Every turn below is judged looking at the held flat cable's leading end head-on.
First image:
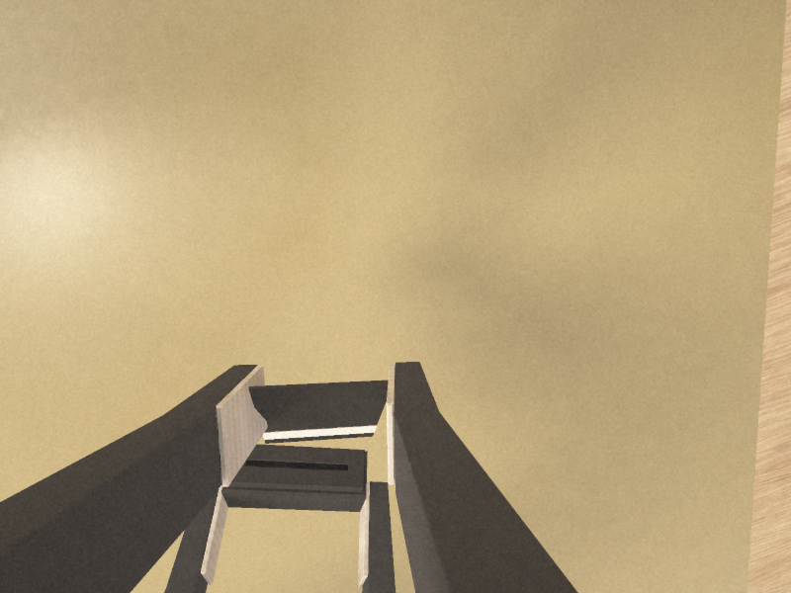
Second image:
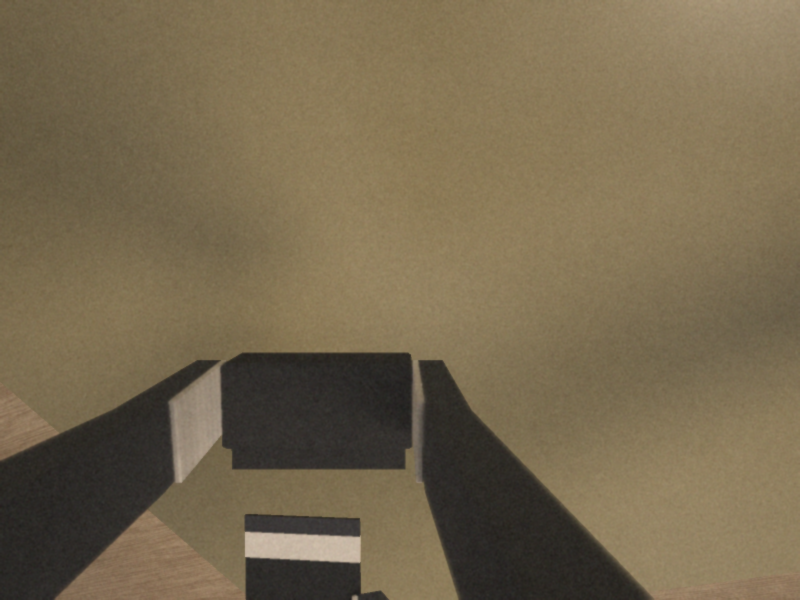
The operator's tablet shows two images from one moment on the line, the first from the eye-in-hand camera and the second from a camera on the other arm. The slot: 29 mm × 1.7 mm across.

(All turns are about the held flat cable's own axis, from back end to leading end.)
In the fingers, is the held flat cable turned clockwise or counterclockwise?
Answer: clockwise
